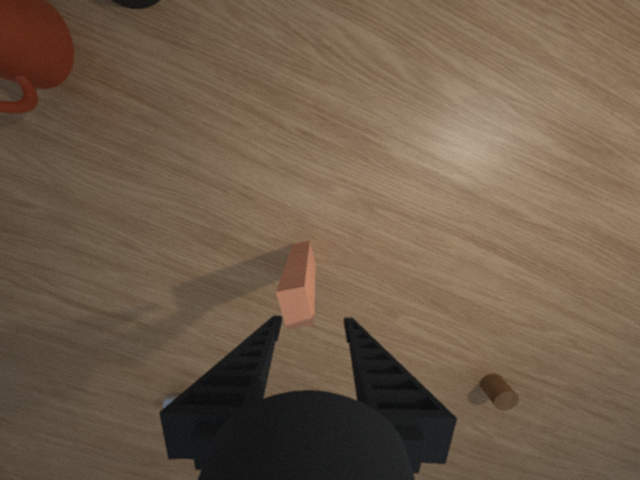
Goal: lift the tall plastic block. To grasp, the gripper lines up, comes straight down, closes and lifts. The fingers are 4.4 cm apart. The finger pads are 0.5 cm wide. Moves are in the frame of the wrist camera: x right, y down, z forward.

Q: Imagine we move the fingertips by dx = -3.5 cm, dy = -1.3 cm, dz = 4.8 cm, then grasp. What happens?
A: A finger hits the tall plastic block on the way in.

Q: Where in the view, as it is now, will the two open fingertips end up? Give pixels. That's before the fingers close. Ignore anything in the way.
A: [252, 286] and [300, 287]
